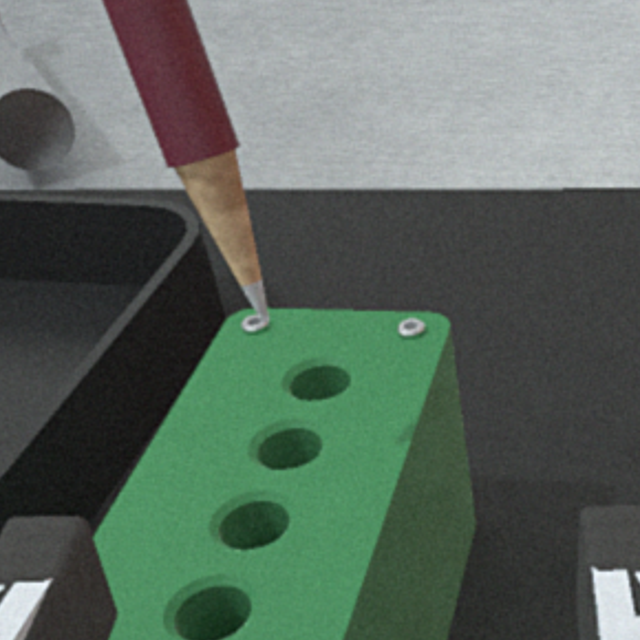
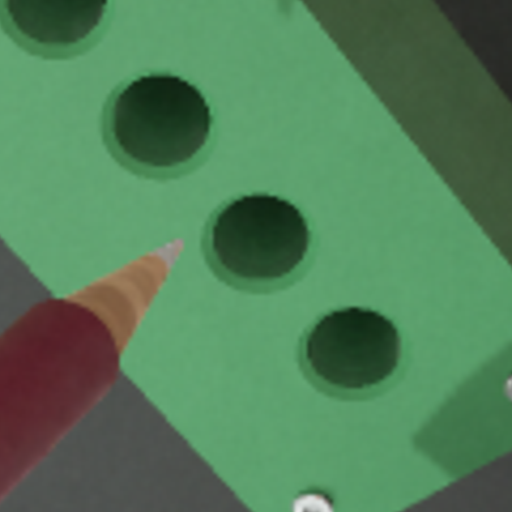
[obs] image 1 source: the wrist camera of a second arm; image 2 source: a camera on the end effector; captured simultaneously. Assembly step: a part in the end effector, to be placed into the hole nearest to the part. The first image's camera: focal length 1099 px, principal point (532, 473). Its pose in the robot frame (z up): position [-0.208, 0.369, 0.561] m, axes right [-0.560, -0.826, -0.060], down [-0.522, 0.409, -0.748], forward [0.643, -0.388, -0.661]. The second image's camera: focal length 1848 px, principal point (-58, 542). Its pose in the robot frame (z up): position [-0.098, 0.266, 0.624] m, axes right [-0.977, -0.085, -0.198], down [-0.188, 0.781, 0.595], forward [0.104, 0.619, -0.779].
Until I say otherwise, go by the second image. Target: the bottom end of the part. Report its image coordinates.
(179, 243)

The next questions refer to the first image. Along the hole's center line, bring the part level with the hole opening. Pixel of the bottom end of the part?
(301, 457)

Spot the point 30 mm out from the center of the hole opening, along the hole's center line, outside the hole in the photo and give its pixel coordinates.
(234, 245)

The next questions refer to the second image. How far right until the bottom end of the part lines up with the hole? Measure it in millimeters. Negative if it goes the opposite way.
-3.9

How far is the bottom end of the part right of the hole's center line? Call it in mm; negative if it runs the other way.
3.9

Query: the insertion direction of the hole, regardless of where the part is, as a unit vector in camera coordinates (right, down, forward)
[0.20, -0.60, 0.78]

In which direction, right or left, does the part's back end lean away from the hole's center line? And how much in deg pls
Left, 18.7°

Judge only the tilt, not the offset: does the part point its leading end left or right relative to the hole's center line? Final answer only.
Right

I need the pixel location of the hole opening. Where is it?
(159, 125)

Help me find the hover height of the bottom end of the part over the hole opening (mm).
21.5 mm

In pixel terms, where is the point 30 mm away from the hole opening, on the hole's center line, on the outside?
(118, 288)

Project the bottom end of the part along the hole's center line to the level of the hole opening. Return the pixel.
(202, 130)

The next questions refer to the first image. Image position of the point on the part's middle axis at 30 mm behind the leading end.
(168, 61)

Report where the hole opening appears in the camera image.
(288, 443)

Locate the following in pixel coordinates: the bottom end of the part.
(265, 321)

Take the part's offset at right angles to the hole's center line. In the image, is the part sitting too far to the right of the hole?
Yes

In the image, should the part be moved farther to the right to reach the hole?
No
